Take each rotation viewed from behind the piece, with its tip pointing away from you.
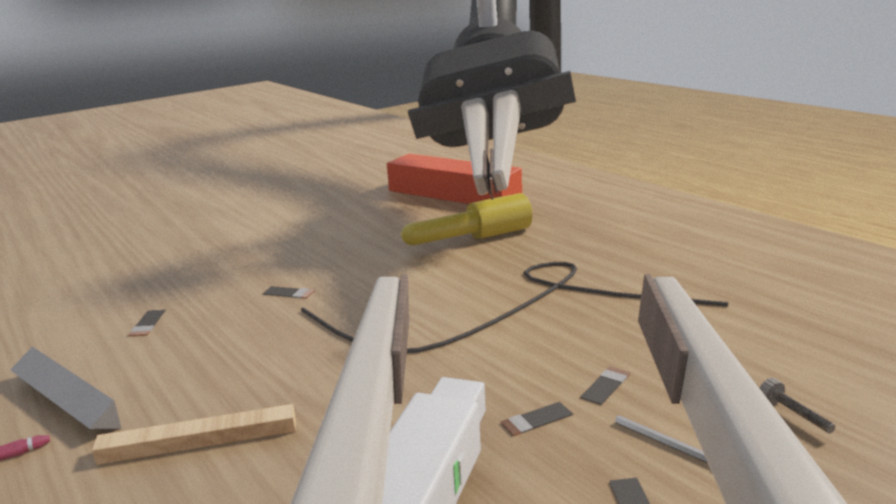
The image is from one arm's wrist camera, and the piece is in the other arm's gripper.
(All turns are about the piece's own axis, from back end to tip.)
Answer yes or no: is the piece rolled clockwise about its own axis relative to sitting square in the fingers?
No
